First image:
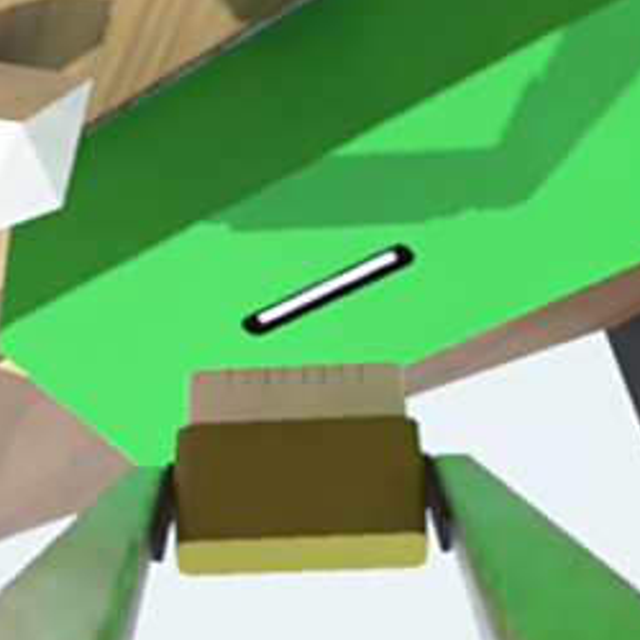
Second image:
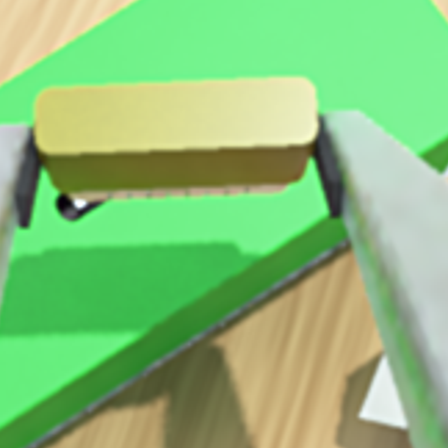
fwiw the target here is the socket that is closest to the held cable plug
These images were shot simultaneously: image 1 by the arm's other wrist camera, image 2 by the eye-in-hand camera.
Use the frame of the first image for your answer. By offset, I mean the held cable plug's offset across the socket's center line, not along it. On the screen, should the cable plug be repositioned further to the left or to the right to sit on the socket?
It should be repositioned further to the right.
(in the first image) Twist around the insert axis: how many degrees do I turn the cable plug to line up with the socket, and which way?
31°, counterclockwise
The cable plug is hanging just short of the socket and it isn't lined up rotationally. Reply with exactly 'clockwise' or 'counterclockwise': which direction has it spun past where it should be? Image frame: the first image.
clockwise
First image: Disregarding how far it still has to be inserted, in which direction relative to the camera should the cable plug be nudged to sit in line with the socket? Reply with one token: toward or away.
away
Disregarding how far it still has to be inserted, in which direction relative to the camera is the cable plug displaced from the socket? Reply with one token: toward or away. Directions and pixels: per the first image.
toward
